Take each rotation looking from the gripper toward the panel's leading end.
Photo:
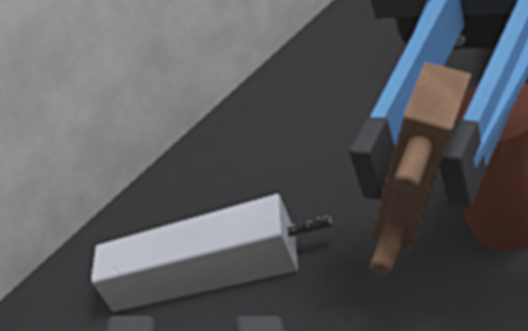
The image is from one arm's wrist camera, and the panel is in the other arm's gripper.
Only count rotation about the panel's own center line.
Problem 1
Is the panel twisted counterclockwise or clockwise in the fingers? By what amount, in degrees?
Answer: counterclockwise, 22°
